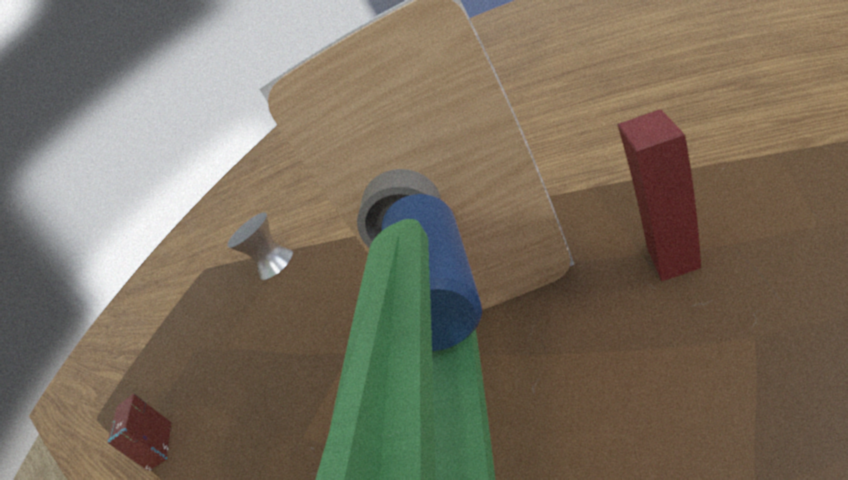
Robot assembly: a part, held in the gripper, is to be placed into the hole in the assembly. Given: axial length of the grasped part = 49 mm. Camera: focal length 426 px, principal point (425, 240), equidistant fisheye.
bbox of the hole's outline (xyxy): [365, 194, 435, 253]
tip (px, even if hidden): (418, 224)
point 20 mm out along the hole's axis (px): (397, 258)
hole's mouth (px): (400, 225)
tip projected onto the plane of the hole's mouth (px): (418, 216)
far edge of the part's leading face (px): (417, 250)

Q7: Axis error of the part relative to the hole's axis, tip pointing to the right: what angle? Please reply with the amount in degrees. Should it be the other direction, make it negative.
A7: -4

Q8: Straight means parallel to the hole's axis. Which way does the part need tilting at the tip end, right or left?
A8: Right
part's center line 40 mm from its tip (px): (430, 299)
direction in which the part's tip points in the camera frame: [-0.09, -0.53, 0.84]
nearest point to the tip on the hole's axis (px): (399, 233)

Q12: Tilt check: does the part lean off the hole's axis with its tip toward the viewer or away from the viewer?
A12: away

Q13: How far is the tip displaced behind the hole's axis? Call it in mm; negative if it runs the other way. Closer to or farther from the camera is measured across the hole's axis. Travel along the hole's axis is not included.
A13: -4.1

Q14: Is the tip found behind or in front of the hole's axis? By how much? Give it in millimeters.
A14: in front, 4.1 mm
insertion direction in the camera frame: [-0.01, -0.57, 0.82]
